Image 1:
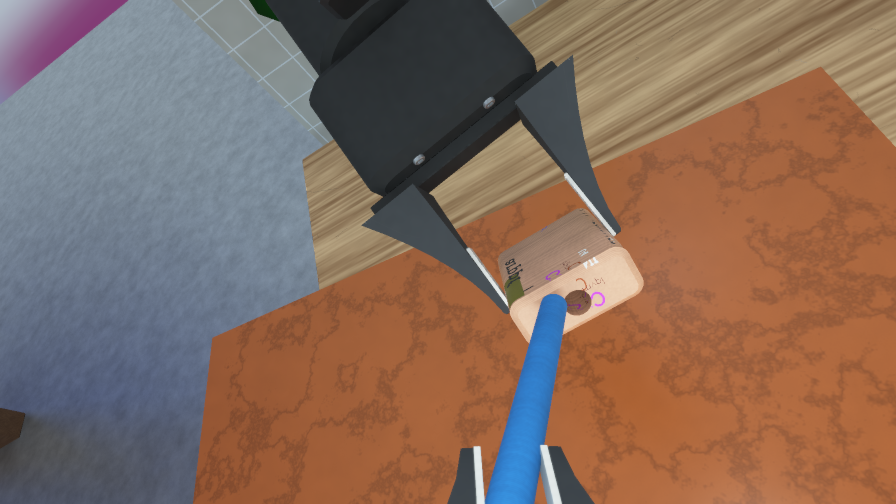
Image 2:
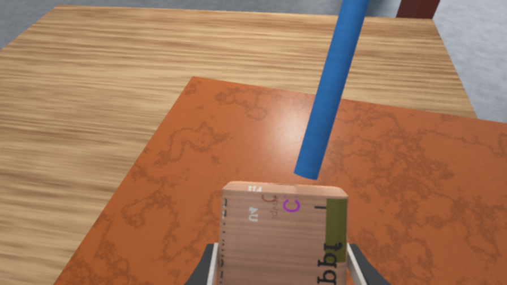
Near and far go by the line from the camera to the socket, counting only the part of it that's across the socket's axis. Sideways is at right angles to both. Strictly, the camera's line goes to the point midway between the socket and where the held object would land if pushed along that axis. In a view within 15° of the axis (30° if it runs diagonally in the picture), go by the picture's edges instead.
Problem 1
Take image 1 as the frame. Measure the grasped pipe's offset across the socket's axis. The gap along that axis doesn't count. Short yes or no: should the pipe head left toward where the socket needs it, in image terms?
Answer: No
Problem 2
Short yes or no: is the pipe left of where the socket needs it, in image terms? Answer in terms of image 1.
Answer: Yes
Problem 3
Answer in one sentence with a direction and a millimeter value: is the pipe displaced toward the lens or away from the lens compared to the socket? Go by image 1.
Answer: It is displaced 4.6 mm toward the lens.
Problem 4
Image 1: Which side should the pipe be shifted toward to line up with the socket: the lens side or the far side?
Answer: the far side
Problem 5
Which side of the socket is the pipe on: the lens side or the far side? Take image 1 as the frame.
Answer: the lens side
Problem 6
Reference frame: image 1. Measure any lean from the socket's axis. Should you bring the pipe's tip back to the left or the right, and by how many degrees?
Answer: The left, 14.0°
